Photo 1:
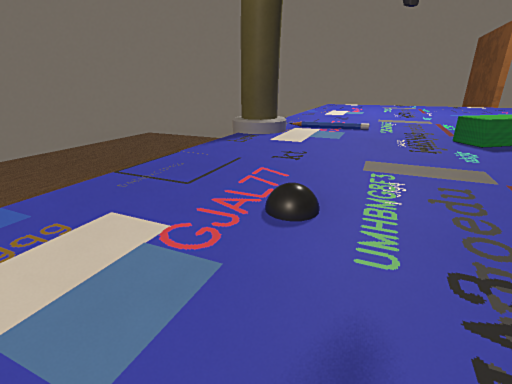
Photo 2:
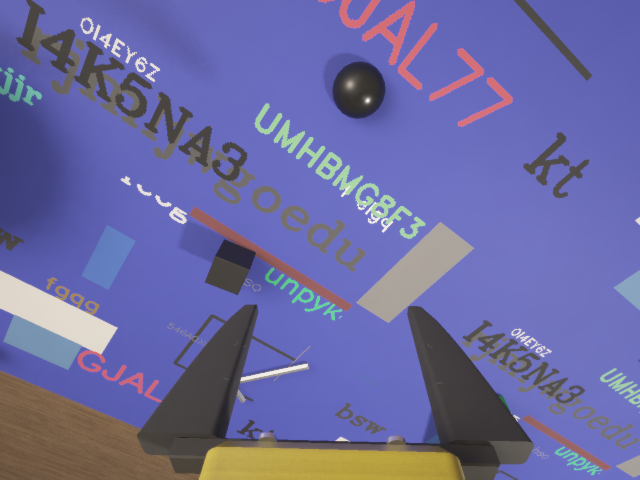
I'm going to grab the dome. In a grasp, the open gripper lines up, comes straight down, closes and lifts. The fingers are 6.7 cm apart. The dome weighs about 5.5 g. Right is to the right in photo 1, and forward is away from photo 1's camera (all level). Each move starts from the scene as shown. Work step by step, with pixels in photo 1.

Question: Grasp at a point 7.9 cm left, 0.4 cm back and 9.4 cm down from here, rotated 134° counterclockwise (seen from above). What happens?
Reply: Open fingertips: (264, 196) and (314, 165)
Their height above the table: 2.0 cm
Way in: clear.
Between the pads: nothing. They close 0.3 cm short of it.
Answer: The fingers miss it, and close on air.

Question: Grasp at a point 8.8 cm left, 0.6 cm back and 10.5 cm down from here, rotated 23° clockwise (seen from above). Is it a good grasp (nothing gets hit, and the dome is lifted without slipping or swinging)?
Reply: Open fingertips: (271, 223) and (281, 180)
Their height above the table: 0.9 cm
Way in: clear.
The fingers overlap it by 0.6 cm from their tips.
They meet a corner or a slope.
That's too steep for friction to hold.
Answer: No
